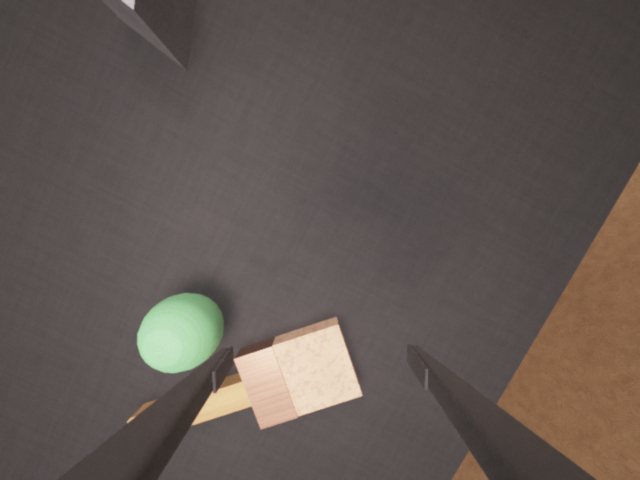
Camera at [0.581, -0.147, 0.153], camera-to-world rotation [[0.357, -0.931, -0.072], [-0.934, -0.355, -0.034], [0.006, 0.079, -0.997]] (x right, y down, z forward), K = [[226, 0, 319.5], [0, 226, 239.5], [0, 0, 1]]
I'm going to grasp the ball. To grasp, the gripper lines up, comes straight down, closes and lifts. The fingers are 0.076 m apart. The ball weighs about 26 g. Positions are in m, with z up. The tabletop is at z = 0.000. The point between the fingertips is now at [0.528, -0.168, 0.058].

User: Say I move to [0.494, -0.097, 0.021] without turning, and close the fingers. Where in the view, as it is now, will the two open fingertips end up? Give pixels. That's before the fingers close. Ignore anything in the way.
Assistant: [125, 329] and [252, 327]

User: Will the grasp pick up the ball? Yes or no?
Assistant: Yes

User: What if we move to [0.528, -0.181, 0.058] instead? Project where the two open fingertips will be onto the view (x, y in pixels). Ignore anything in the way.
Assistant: [261, 365] and [433, 362]

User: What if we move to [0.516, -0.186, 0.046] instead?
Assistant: [268, 375] and [420, 372]

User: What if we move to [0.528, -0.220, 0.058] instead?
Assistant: [342, 393] and [512, 391]
